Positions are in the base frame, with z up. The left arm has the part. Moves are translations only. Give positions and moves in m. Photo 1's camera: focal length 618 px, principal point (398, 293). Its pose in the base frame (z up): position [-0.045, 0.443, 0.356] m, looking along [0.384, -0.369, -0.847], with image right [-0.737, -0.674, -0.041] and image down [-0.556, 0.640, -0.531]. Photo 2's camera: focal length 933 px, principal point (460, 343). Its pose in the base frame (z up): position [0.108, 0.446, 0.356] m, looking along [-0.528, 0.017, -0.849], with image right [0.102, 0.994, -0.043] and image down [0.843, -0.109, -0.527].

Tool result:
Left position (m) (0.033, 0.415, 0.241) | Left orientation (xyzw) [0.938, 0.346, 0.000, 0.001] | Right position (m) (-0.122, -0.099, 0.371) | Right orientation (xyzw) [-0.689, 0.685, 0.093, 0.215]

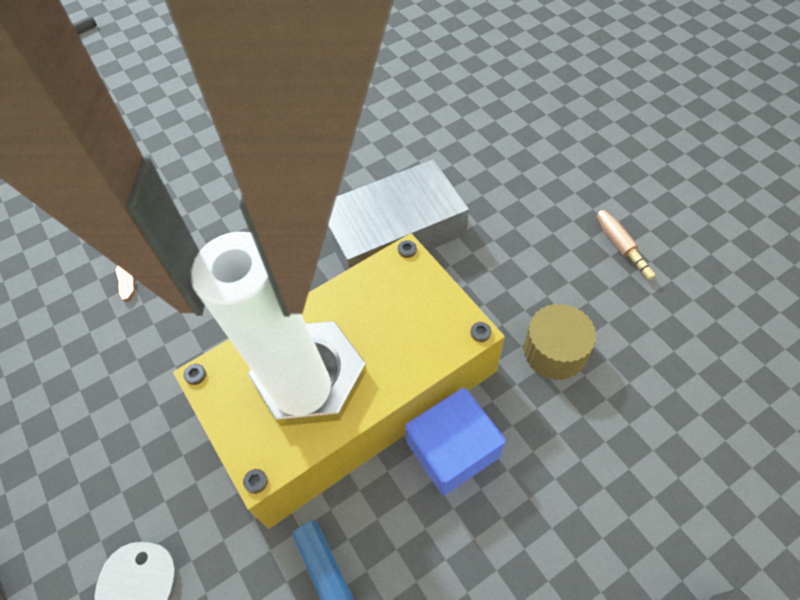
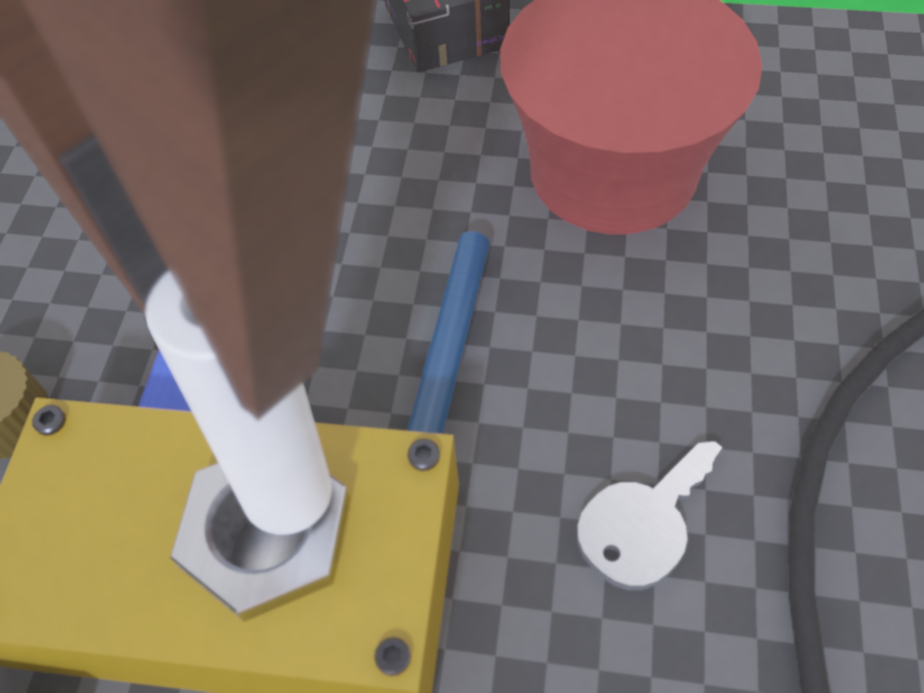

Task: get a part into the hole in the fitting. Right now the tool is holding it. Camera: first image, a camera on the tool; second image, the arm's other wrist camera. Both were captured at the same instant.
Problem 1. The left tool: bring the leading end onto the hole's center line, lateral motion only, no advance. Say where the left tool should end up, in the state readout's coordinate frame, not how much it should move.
(0.038, 0.409, 0.241)
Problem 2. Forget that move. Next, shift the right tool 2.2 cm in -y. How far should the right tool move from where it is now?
(0.000, -0.022, 0.000)
